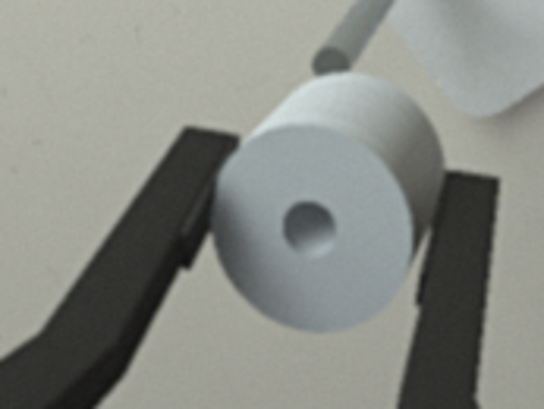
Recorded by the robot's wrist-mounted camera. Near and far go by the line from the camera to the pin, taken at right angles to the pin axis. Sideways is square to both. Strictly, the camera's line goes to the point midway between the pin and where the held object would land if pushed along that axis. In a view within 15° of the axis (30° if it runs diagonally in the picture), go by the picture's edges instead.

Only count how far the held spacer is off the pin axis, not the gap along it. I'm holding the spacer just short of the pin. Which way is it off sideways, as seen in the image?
Right.

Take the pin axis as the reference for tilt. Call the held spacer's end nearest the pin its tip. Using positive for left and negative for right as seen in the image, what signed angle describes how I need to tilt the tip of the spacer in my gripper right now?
7°

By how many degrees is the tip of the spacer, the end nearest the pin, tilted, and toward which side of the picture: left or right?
7° to the right

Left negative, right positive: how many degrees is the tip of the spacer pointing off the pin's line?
7°
